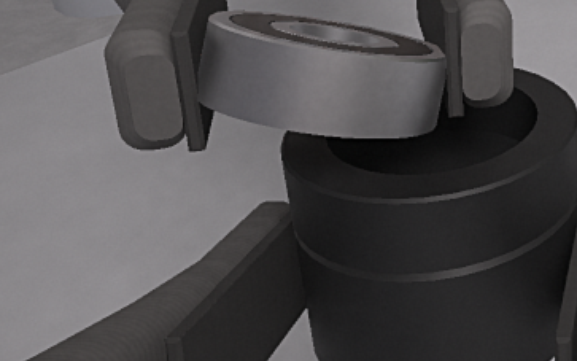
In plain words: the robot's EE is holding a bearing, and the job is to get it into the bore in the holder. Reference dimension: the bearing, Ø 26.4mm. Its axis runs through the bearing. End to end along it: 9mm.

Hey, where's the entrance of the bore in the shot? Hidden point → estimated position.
(434, 120)
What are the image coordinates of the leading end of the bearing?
(320, 107)
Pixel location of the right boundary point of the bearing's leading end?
(435, 122)
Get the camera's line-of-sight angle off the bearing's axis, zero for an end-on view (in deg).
78°
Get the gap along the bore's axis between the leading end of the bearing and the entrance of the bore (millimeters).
7.2 mm
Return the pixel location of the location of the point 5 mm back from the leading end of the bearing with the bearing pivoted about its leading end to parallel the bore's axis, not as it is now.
(314, 67)
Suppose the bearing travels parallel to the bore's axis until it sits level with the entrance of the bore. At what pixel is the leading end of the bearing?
(328, 161)
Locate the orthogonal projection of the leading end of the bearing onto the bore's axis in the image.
(429, 69)
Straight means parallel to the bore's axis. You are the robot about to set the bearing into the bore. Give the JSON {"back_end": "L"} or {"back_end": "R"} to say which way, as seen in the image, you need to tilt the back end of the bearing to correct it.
{"back_end": "L"}
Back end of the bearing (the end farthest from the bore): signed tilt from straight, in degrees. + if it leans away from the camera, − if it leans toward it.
13°
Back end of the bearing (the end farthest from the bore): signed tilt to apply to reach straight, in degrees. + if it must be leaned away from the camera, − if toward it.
-13°
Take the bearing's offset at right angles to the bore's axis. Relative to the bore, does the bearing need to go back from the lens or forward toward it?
Back from the lens, 6.3 mm.
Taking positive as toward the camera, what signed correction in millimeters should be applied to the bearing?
-6.3 mm
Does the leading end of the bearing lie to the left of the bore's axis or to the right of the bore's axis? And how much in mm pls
Left, 13.0 mm
